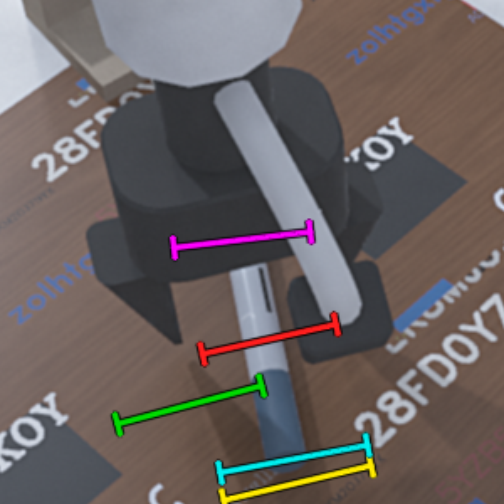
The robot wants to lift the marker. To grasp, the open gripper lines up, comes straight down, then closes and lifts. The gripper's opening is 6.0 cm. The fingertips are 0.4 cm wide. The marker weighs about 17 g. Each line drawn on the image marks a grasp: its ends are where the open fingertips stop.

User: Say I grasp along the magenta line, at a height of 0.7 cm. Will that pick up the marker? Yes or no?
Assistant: Yes
